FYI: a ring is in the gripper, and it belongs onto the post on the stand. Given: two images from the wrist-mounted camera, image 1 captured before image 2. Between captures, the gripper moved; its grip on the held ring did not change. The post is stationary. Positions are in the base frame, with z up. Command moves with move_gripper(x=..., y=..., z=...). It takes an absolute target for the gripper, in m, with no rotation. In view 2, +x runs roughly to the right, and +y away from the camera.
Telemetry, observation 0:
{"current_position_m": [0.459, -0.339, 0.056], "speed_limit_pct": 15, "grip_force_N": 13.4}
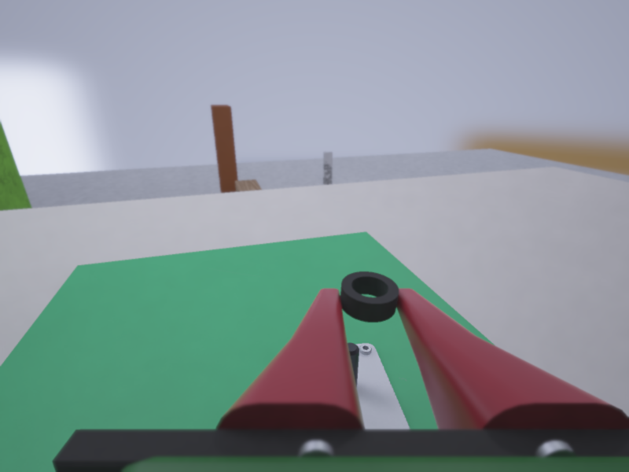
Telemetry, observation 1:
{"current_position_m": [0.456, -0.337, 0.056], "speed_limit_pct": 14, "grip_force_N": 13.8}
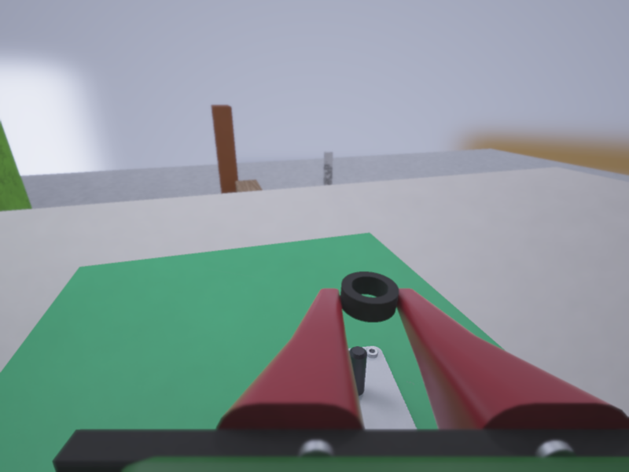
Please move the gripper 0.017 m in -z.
move_gripper(x=0.456, y=-0.337, z=0.039)
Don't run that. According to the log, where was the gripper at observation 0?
[0.459, -0.339, 0.056]
